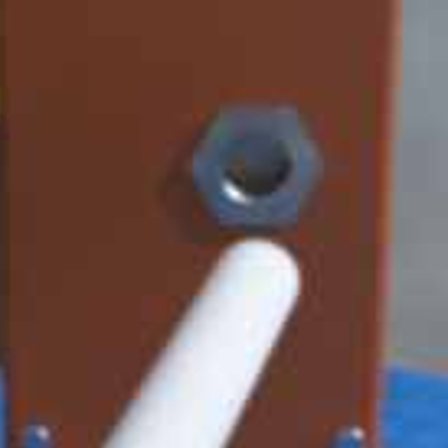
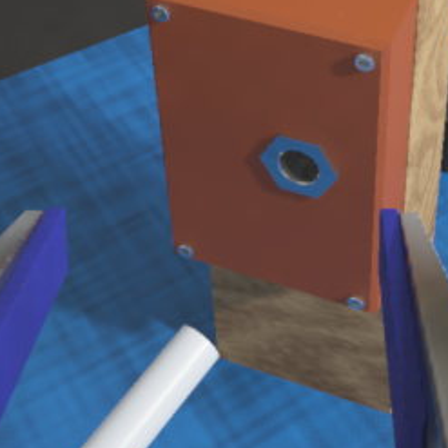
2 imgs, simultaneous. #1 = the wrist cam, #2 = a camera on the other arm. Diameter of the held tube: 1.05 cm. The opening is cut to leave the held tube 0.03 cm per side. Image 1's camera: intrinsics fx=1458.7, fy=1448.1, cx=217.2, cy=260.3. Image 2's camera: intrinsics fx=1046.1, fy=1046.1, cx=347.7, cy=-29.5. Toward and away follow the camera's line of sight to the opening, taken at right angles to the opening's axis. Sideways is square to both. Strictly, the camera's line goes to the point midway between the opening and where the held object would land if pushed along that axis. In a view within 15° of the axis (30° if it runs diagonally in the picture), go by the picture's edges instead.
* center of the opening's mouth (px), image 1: (256, 166)
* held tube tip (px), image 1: (257, 278)
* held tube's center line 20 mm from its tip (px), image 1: (216, 354)
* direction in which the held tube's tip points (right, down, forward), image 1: [0.26, -0.42, 0.87]
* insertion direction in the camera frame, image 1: [-0.02, -0.25, 0.97]
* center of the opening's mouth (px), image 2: (298, 167)
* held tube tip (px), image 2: (200, 341)
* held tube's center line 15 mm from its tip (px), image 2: (155, 397)
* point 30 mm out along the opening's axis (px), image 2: (251, 253)
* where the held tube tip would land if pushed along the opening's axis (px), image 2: (290, 177)
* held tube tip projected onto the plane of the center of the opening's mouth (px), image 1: (241, 194)

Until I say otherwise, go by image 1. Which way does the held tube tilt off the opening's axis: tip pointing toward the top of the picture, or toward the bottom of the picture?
up

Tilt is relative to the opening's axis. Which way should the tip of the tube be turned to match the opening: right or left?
Left

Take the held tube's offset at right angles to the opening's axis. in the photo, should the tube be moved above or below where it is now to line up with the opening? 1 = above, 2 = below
1

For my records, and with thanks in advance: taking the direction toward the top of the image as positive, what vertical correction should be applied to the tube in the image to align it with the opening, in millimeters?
+4.6 mm

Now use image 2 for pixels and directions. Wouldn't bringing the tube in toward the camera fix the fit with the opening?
Yes
